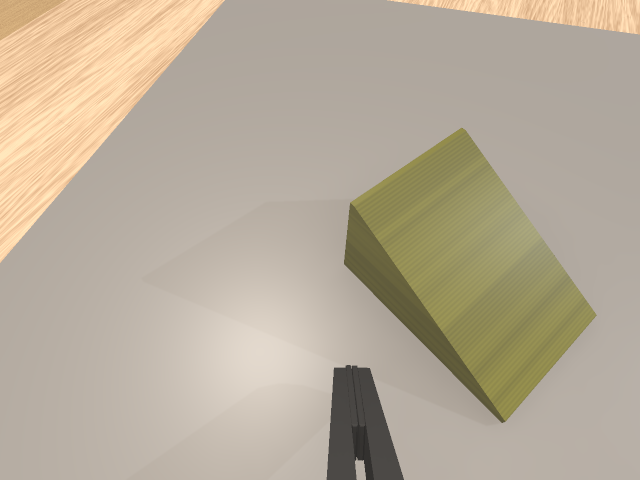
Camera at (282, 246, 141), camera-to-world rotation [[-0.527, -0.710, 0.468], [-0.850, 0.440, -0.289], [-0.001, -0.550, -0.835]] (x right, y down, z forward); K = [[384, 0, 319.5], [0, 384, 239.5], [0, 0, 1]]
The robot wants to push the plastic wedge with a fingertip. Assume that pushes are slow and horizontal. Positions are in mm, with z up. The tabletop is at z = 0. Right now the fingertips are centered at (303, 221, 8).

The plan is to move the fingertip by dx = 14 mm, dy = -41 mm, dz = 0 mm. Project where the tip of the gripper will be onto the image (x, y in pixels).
(419, 289)

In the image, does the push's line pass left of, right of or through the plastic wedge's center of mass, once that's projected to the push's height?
Through it

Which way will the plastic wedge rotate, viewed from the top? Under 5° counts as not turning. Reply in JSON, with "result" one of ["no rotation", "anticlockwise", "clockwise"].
{"result": "no rotation"}
